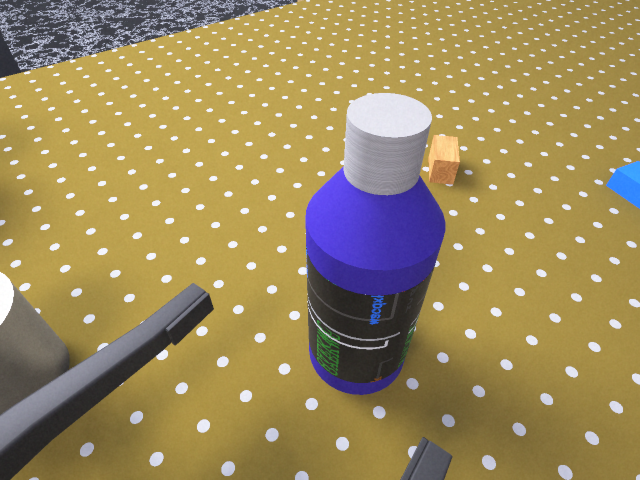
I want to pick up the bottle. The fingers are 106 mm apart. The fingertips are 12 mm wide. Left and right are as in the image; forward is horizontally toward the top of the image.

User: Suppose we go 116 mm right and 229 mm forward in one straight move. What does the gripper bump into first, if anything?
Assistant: The bottle
